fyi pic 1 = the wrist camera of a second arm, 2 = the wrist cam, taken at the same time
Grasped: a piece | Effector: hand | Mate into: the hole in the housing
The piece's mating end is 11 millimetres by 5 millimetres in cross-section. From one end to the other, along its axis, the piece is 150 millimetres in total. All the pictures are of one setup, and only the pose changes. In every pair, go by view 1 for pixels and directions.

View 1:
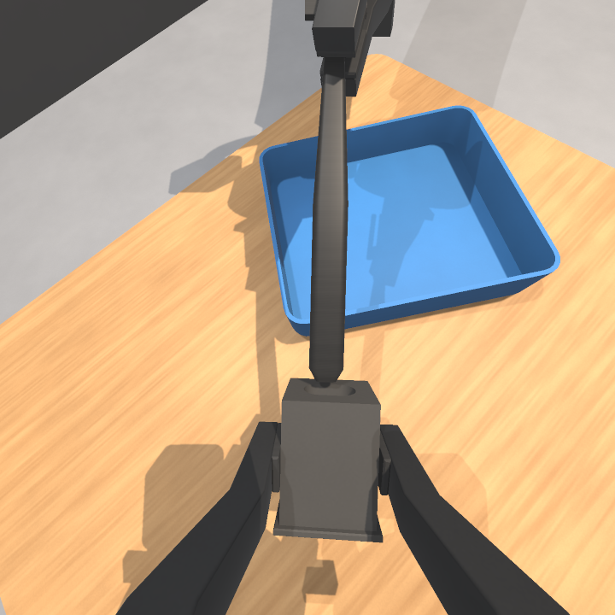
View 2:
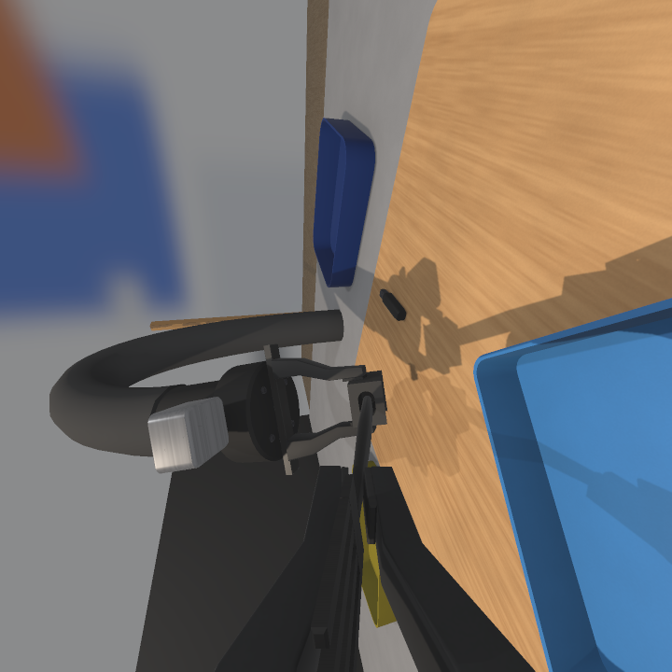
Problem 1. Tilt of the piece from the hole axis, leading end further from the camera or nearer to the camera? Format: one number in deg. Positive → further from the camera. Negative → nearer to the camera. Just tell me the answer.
0

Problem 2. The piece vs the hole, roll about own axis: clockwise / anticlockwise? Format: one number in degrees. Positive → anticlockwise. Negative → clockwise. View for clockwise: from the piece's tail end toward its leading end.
0

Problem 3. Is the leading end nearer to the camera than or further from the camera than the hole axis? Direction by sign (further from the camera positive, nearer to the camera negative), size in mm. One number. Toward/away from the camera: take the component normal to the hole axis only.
0.9

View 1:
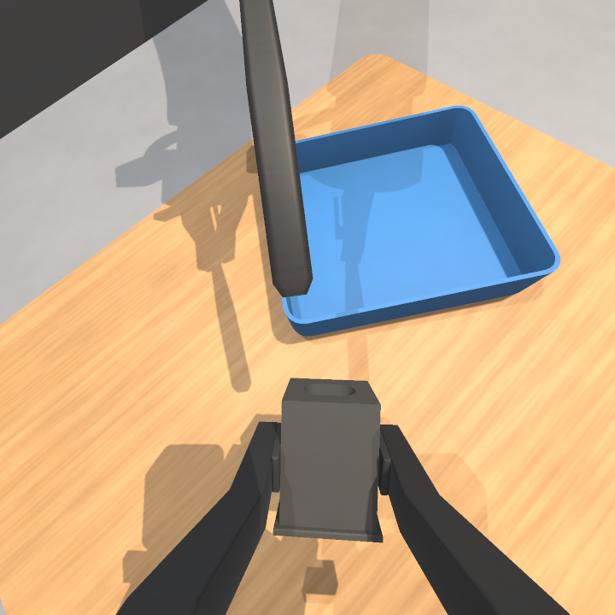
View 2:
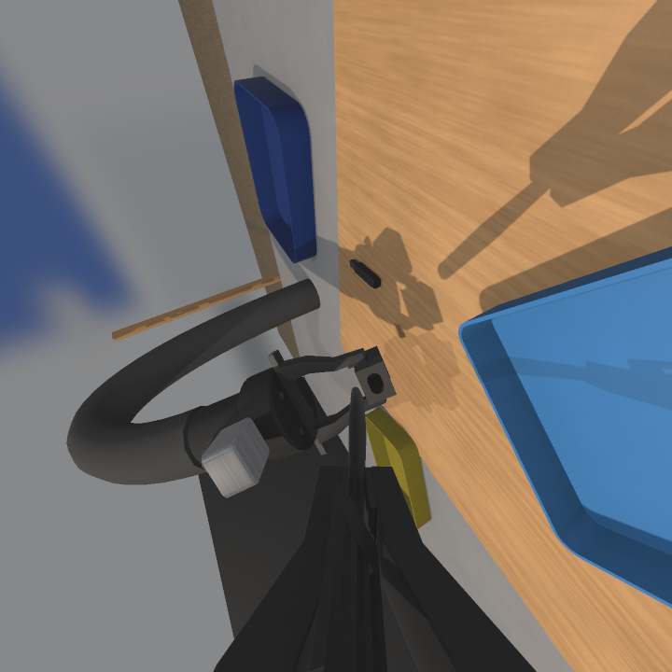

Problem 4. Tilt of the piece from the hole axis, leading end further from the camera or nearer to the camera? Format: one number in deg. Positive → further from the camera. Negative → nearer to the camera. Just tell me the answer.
0

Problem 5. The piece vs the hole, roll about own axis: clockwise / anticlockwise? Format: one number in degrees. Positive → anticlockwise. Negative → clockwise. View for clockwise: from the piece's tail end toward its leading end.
4

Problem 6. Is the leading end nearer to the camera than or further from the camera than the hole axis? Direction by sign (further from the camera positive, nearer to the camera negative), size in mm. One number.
-11.5

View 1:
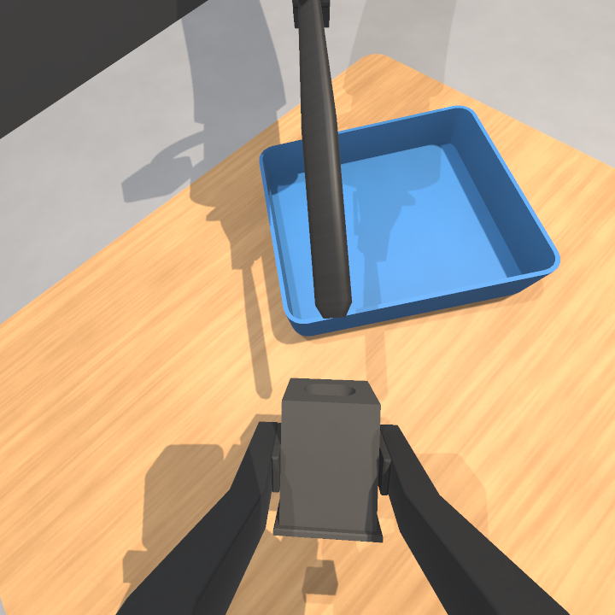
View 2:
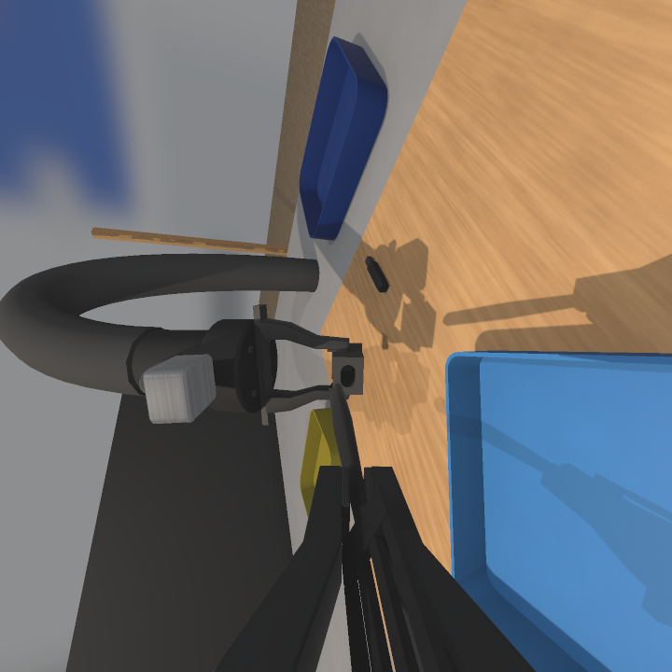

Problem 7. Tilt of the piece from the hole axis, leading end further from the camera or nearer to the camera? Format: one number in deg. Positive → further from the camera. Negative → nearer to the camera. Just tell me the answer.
-4

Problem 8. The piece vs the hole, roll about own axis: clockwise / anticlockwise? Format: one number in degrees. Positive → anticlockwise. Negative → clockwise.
-28

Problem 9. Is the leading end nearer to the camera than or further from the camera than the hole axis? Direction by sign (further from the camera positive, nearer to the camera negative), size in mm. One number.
-8.6
